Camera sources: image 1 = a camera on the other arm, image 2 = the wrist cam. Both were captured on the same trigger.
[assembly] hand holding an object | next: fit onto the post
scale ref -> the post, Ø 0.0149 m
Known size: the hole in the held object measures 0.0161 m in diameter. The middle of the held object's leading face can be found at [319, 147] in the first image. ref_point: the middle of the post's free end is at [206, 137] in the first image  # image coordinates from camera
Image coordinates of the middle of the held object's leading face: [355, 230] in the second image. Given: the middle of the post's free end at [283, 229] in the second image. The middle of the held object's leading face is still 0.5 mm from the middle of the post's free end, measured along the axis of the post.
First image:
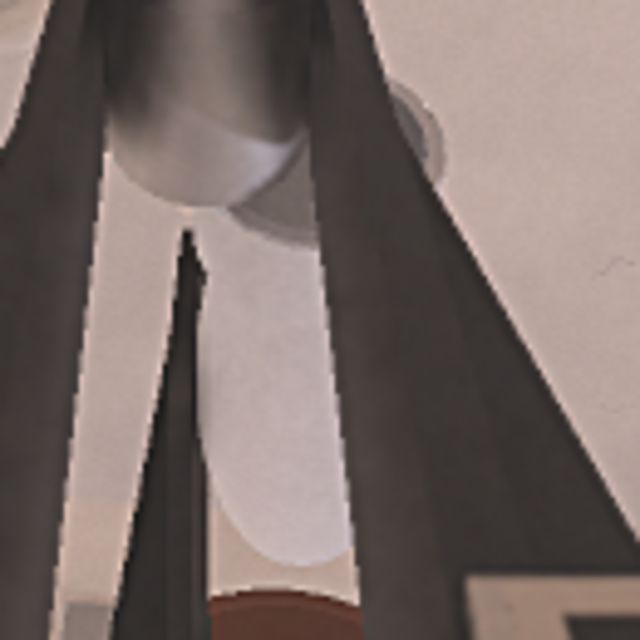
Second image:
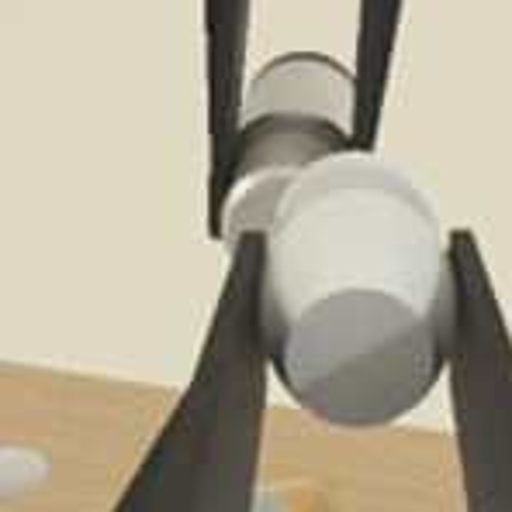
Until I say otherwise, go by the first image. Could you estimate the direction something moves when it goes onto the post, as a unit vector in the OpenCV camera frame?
[0.00, -0.72, -0.70]
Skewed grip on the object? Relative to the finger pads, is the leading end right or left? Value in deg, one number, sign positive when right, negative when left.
-0.3
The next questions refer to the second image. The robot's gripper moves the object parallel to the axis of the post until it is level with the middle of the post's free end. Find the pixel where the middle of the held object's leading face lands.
[355, 229]
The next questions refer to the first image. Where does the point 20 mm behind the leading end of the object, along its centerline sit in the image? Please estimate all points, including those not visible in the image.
[310, 310]
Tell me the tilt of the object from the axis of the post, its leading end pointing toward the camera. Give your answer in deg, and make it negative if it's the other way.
-2.1
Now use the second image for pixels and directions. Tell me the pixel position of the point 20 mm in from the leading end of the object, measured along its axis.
[356, 273]
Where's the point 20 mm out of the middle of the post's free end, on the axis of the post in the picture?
[274, 278]
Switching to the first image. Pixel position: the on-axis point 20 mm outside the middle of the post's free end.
[206, 294]
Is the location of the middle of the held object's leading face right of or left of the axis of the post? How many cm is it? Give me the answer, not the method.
right, 0.85 cm
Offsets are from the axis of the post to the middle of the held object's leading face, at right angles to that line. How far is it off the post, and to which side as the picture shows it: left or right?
8.5 mm to the right
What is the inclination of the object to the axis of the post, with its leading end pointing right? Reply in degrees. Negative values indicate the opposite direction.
-0.1
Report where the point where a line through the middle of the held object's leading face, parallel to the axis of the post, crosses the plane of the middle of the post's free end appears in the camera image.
[320, 143]
